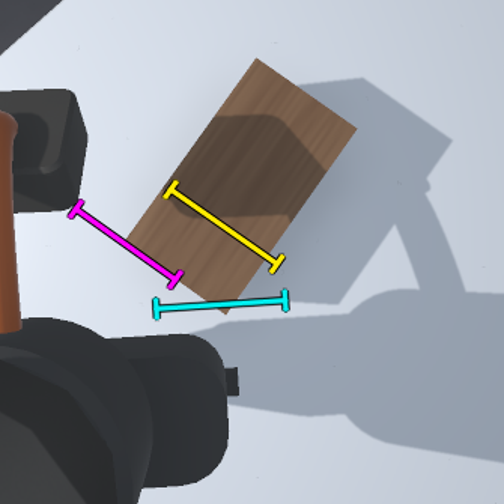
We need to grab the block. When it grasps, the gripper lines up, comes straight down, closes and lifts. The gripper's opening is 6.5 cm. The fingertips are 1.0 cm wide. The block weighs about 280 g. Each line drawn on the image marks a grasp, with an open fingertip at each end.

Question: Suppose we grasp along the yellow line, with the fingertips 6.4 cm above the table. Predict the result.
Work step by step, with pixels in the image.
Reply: Open fingertips: [170, 189] and [277, 263]
Way in: a finger hits the block at [174, 182].
Answer: A finger hits the block on the way in.
